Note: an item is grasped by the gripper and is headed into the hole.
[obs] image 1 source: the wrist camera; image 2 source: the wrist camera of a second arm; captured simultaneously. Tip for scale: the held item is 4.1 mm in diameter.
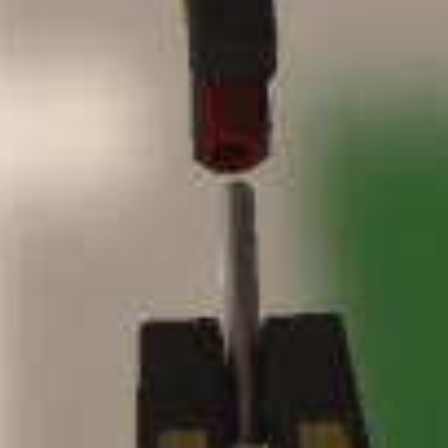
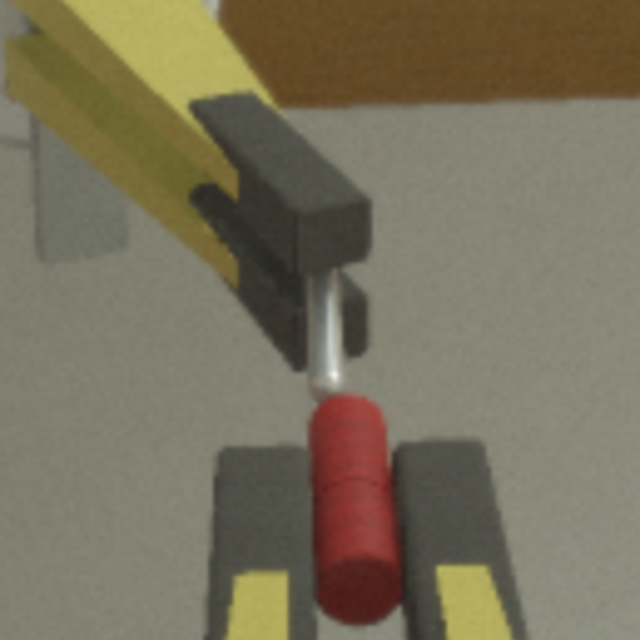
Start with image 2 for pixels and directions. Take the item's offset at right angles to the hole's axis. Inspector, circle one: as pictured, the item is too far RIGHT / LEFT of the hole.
Left

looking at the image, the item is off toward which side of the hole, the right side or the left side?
the left side

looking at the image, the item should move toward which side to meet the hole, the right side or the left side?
the right side
